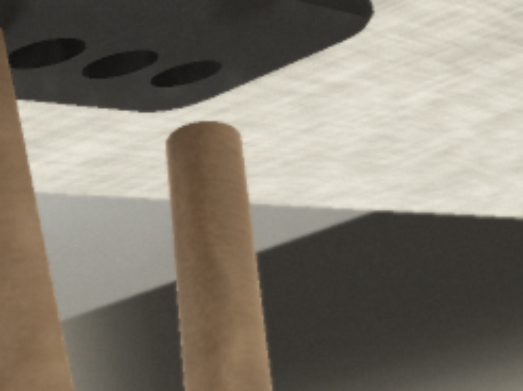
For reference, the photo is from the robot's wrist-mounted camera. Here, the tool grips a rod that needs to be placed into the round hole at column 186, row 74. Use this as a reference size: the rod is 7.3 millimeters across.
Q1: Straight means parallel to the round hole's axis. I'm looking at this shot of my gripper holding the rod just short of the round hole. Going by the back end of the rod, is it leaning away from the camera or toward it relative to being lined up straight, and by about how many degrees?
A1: Toward the camera, 20°
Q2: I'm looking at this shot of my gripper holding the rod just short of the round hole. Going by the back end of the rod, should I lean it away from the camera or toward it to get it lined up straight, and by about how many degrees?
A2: Away from the camera, 20°
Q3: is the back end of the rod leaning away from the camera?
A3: no
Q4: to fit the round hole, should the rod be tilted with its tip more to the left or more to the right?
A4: left
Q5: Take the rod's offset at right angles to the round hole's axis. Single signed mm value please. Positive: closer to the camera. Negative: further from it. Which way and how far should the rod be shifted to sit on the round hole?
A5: -5.0
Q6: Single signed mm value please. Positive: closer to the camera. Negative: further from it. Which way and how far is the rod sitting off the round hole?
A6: 5.0
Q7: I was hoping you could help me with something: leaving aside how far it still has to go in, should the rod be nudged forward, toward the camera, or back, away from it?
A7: back
